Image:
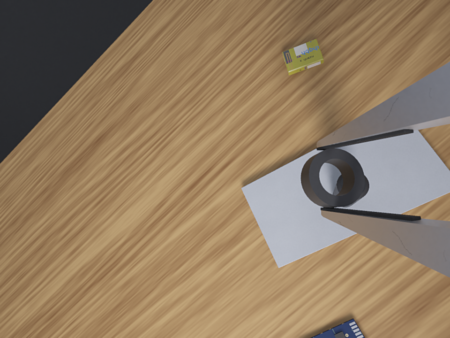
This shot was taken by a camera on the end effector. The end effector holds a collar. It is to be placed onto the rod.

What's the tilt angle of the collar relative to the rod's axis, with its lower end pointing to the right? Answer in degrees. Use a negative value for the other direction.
-27

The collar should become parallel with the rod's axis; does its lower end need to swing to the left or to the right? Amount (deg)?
27 degrees right

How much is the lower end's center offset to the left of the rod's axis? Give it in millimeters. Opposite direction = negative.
12

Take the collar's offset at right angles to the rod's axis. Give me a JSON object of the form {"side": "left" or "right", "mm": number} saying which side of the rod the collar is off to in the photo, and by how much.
{"side": "left", "mm": 12}

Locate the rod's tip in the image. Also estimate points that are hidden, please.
[353, 184]

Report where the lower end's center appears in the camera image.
[326, 180]

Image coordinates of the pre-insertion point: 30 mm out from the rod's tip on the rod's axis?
[361, 172]

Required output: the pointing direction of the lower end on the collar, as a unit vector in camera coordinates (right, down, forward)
[-0.13, 0.19, 0.97]

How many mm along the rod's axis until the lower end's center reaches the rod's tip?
Hard to tell from nearly end-on: roughly 10 to 25 mm. A look from the side would settle it.

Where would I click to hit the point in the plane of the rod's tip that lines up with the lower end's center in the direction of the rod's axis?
[326, 184]

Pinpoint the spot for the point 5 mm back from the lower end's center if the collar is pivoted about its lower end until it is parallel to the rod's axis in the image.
[326, 178]

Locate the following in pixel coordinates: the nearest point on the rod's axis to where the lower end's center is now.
[356, 180]
